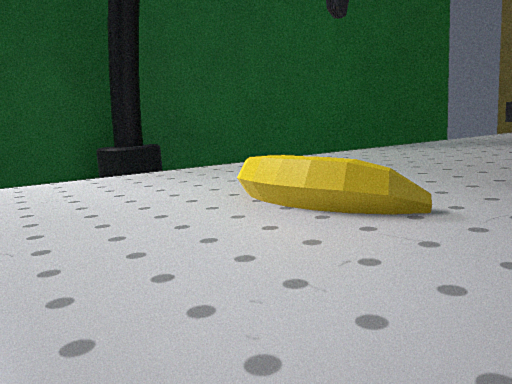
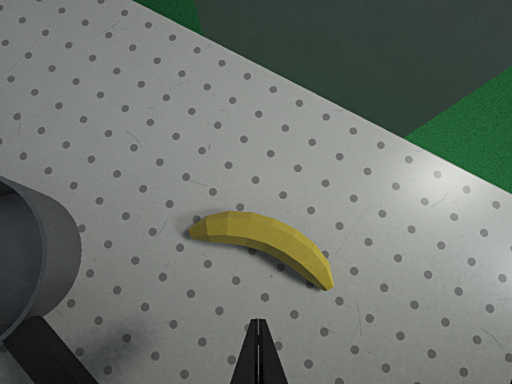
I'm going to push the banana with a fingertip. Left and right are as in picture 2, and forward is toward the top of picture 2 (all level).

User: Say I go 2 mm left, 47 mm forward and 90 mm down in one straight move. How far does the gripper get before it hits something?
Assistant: About 94 mm
